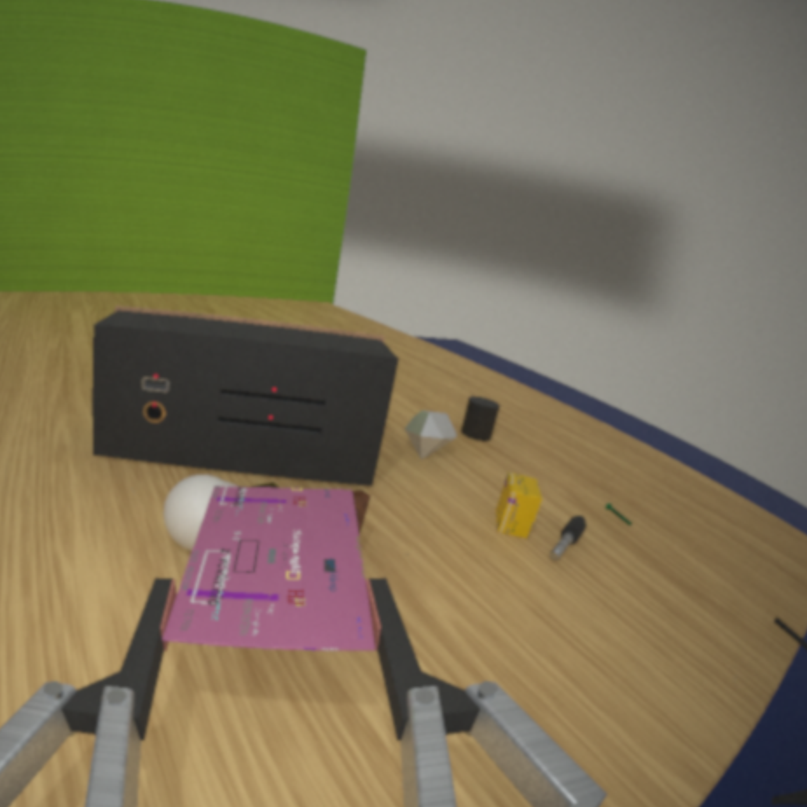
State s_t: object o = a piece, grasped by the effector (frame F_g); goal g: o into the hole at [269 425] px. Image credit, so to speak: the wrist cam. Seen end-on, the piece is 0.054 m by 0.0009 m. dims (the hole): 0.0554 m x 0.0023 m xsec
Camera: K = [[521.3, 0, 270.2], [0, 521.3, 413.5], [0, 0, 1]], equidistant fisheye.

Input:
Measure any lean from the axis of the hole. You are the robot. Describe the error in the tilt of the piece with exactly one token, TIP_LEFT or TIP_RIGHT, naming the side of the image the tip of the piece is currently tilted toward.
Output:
TIP_RIGHT

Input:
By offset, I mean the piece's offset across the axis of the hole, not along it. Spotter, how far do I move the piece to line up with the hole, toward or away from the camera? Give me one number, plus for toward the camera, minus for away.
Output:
-5.3 mm

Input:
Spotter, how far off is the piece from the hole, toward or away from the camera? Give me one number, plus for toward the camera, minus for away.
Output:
+5.3 mm

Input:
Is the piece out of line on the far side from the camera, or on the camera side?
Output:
On the camera side, 5.3 mm.

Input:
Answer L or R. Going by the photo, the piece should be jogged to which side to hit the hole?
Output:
L

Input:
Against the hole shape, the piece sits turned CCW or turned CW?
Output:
CCW

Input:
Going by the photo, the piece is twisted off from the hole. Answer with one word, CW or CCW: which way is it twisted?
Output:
CCW

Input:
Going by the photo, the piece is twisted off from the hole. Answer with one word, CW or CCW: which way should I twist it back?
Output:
CW
